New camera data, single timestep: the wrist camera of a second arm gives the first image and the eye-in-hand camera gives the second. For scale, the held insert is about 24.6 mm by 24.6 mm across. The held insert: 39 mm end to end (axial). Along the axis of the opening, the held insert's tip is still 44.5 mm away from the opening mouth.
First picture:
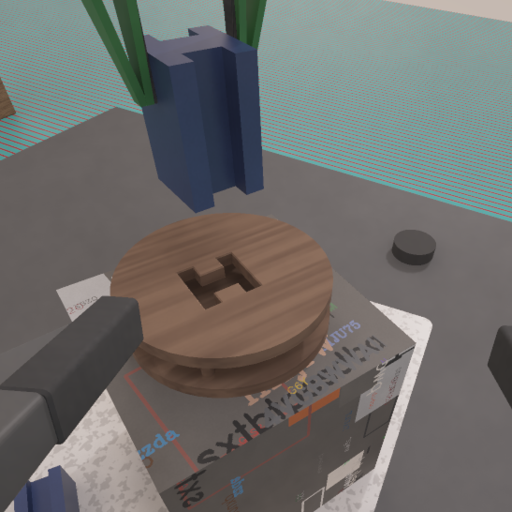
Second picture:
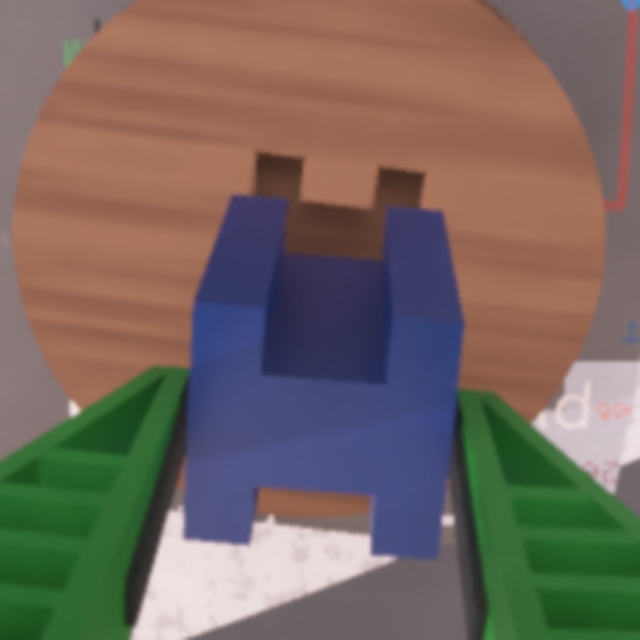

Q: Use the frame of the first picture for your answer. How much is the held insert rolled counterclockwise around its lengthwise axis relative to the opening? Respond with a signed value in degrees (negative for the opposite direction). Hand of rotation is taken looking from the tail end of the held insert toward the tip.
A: 3
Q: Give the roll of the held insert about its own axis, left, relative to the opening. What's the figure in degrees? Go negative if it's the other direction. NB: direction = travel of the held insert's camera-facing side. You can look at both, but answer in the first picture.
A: -3
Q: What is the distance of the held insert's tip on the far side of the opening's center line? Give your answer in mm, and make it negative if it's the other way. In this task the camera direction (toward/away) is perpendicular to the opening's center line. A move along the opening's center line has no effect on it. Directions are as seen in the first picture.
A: -5.7
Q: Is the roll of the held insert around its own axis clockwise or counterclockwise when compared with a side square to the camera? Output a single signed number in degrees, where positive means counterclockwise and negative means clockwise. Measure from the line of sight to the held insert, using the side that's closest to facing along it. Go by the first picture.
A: 26
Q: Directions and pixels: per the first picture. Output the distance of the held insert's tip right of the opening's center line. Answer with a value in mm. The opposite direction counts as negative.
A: 2.2
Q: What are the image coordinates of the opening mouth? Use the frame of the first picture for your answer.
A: (218, 278)
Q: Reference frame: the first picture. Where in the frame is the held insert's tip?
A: (210, 183)
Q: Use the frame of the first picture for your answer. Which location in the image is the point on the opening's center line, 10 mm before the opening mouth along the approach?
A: (215, 259)
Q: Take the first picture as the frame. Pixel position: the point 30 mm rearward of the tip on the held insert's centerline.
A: (196, 80)
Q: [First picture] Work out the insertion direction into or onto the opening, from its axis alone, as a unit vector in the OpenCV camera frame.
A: [-0.04, 0.65, 0.76]
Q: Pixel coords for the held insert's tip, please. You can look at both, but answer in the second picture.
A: (329, 302)
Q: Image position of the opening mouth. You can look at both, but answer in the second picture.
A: (331, 244)
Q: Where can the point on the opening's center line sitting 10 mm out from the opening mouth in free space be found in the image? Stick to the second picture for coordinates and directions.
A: (329, 264)
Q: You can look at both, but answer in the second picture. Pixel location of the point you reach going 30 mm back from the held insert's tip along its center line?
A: (322, 400)
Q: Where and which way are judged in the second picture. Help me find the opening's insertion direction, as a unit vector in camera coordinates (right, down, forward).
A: [0.03, -0.18, 0.98]
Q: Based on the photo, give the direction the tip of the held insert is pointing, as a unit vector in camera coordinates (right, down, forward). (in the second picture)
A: [0.03, -0.18, 0.98]
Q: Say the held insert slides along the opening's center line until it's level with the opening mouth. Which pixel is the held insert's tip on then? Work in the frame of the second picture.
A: (337, 205)
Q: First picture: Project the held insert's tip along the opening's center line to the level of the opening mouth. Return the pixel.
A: (225, 287)
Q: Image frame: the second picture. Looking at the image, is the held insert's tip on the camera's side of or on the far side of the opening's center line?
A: camera's side
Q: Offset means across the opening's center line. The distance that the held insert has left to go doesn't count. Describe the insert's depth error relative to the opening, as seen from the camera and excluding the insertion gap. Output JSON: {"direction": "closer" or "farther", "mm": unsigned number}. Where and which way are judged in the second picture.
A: {"direction": "closer", "mm": 6.1}
